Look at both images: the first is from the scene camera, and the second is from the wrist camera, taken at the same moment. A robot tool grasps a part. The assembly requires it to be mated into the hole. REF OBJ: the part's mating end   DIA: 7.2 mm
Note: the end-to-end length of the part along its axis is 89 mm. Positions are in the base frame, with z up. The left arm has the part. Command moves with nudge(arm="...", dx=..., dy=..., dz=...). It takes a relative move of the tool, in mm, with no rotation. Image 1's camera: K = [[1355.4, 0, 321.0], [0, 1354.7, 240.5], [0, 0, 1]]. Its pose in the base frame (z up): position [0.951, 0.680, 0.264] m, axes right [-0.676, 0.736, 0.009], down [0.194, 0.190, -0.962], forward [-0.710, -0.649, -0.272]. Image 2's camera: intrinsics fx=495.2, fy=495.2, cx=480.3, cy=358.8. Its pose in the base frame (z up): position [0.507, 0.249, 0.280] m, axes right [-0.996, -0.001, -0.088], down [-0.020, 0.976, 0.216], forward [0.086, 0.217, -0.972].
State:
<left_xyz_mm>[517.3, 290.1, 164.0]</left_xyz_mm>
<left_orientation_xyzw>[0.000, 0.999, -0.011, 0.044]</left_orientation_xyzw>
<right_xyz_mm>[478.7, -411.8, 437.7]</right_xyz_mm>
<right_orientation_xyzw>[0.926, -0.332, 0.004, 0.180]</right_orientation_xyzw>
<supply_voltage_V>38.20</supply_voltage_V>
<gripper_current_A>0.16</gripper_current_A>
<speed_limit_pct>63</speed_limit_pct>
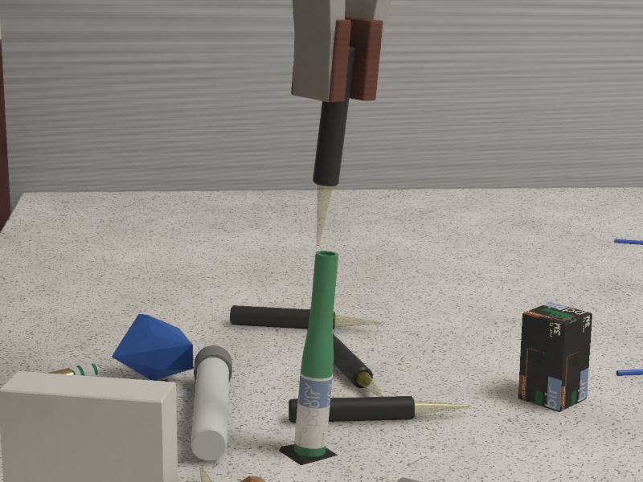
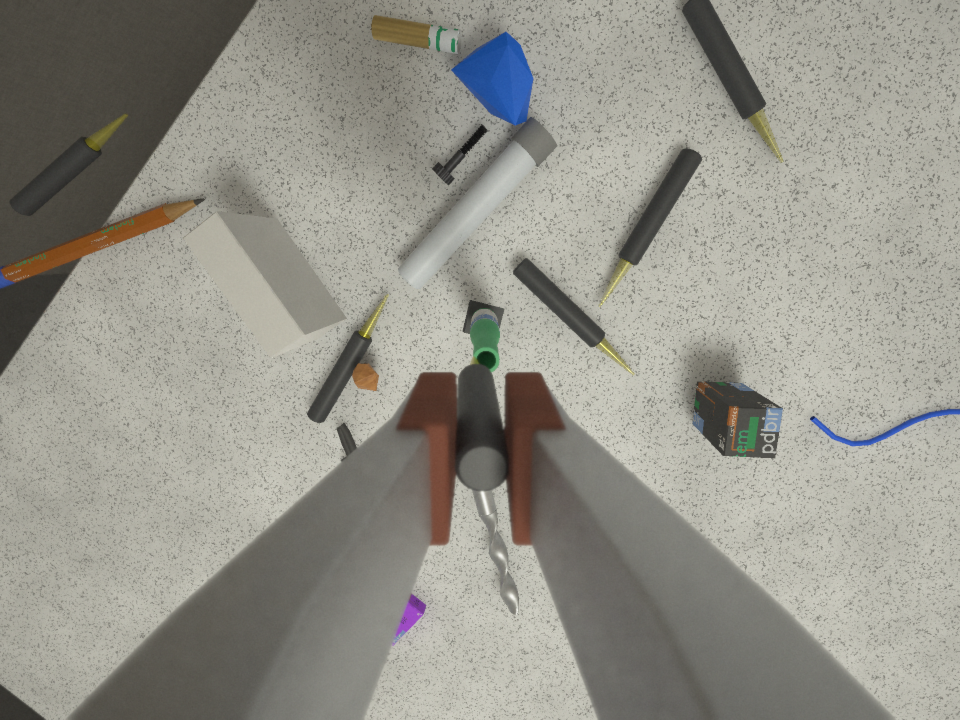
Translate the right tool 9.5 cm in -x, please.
nudge(arm="right", dx=-95.0, dy=0.0, dz=0.0)
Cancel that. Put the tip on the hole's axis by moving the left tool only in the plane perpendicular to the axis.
nudge(arm="left", dx=-4.6, dy=1.8, dz=-0.4)
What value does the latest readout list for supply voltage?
38.20 V
